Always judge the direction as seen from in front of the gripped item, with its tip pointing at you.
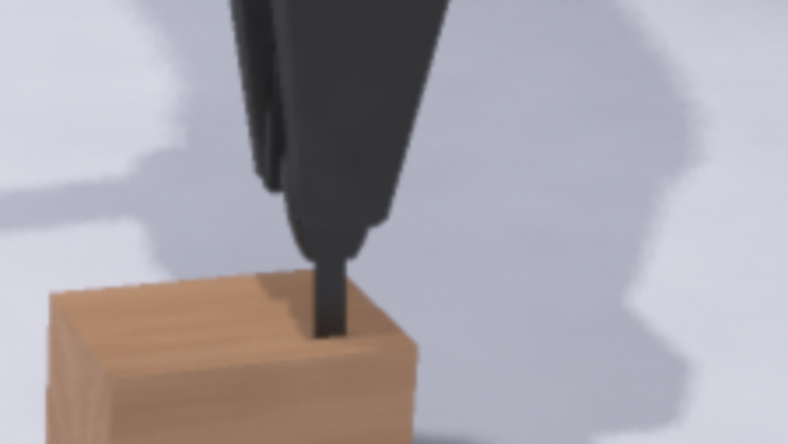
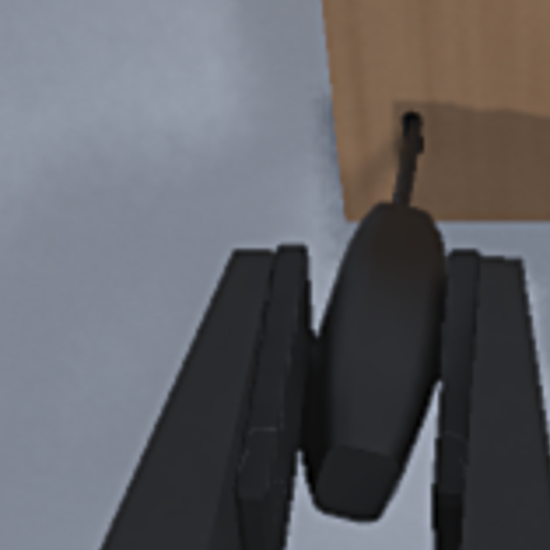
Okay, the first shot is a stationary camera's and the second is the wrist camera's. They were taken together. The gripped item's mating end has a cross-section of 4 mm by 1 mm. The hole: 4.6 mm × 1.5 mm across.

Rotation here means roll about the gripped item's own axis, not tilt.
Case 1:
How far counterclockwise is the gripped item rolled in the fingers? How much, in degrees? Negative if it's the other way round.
15.6

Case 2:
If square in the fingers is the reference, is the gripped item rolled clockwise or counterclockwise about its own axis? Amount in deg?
Counterclockwise, 15.6°
